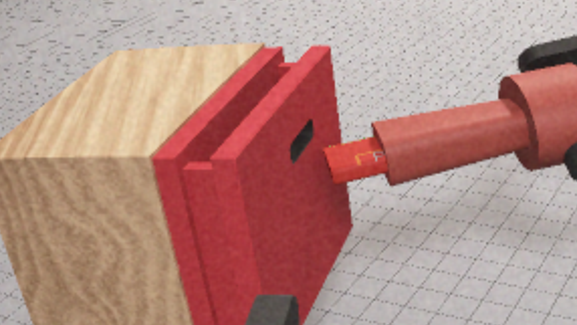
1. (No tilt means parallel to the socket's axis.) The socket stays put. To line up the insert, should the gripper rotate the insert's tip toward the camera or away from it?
Rotate the tip 20.9° away from the camera.
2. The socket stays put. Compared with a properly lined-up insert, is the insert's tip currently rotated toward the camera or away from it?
The tip is rotated 20.9° toward the camera.
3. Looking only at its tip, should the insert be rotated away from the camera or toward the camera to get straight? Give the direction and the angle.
Away from the camera, 20.9°
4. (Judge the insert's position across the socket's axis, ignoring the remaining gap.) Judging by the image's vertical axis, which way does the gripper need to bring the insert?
Up
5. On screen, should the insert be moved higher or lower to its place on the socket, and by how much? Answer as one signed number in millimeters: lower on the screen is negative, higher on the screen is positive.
+6 mm
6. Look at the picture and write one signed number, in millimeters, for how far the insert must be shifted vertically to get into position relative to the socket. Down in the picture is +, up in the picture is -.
-6 mm
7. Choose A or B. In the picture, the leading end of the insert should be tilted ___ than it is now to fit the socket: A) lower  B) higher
B
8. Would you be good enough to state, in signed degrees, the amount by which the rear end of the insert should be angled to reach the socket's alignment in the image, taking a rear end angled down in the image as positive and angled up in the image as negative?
+14.2°
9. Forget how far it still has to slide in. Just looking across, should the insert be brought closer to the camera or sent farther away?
closer
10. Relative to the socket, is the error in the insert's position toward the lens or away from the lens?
Away from the lens
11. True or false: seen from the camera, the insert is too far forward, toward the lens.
False
